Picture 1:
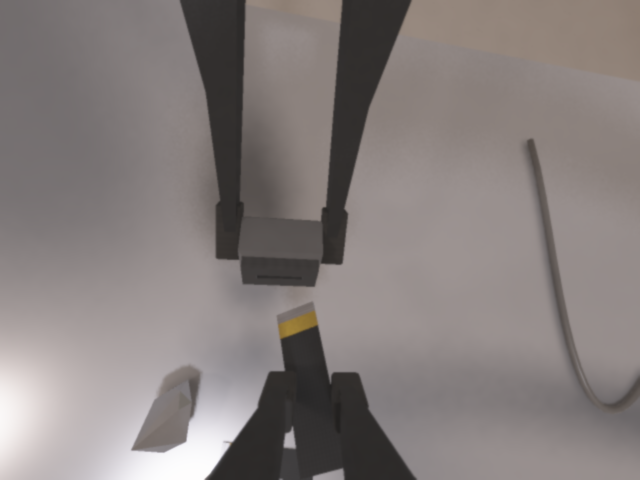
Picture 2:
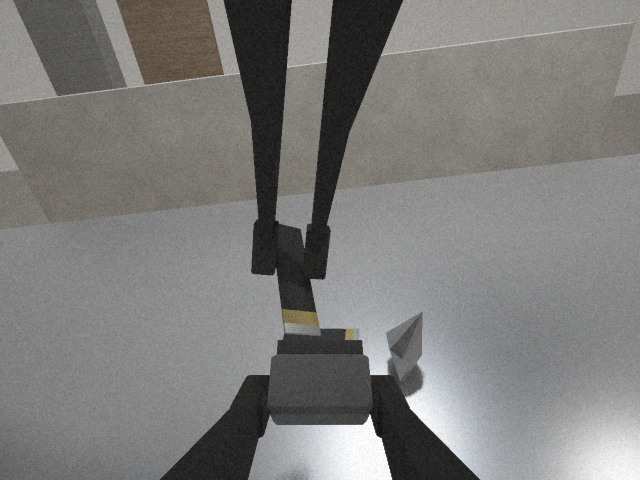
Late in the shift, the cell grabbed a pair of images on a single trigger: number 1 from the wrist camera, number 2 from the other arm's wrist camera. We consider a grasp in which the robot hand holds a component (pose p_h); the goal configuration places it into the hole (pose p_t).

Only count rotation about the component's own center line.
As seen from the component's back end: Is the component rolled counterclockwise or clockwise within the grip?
Counterclockwise
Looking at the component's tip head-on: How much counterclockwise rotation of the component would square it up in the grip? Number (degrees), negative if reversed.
+26
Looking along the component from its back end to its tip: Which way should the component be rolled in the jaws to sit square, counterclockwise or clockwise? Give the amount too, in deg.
Clockwise, 26°
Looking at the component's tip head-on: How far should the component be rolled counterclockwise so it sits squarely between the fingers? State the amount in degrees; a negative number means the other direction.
+26
